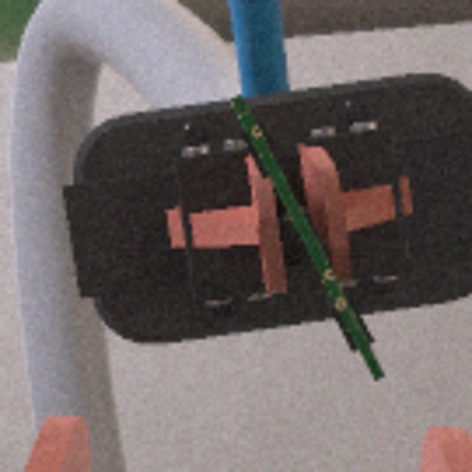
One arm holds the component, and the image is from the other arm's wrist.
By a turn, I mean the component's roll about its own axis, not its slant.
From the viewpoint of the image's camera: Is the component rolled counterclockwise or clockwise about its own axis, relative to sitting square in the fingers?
Counterclockwise
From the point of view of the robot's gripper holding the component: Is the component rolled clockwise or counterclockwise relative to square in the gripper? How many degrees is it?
19° clockwise
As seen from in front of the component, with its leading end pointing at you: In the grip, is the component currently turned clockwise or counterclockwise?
Counterclockwise
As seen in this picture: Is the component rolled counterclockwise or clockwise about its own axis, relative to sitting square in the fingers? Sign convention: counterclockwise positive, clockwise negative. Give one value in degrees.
19
